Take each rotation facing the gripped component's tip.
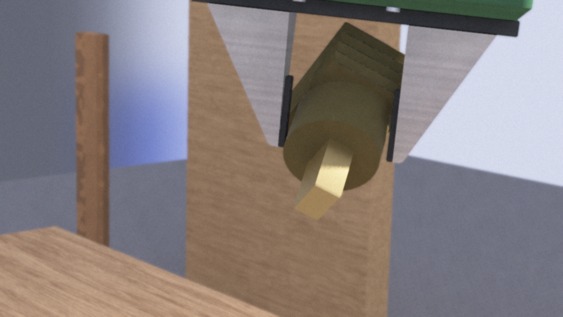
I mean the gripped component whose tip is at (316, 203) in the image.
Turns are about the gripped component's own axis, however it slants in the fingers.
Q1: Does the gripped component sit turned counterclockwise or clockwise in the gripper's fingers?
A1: clockwise
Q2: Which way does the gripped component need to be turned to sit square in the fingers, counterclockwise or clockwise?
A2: counterclockwise
